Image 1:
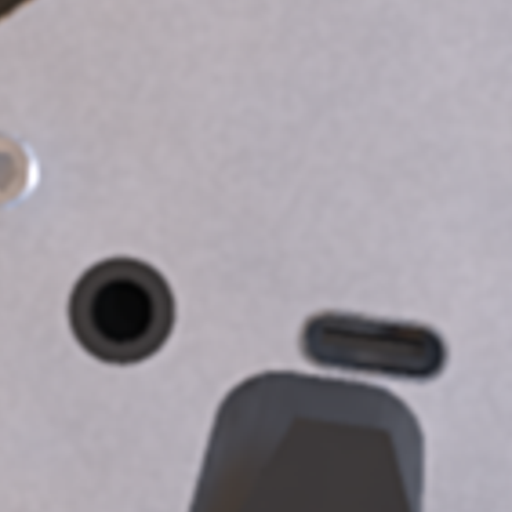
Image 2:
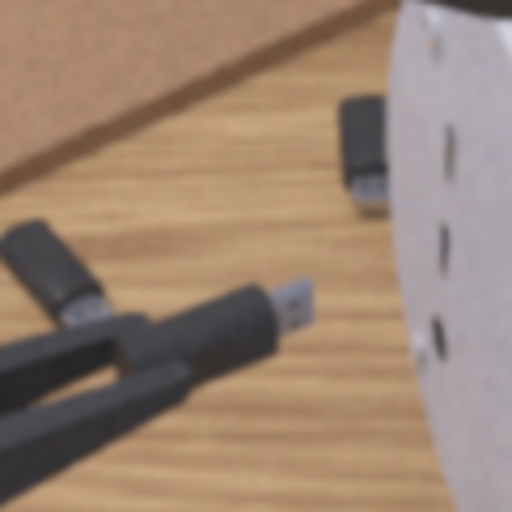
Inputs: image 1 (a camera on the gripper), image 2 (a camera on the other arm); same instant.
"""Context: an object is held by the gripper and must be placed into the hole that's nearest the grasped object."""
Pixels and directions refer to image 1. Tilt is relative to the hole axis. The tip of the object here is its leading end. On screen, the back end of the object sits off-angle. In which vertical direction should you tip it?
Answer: Up

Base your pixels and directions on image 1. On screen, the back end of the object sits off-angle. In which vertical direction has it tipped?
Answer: Down

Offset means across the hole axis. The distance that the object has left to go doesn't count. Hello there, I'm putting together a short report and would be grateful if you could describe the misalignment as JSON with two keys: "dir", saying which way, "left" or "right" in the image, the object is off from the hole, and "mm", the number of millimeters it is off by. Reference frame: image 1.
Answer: {"dir": "left", "mm": 3.0}

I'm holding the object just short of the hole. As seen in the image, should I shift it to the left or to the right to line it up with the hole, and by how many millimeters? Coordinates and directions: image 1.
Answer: To the right, 3.0 mm

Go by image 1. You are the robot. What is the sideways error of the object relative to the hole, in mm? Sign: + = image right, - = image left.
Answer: -3.0 mm

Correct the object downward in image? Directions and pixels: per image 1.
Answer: No

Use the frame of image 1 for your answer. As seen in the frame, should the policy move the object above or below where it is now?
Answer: Above
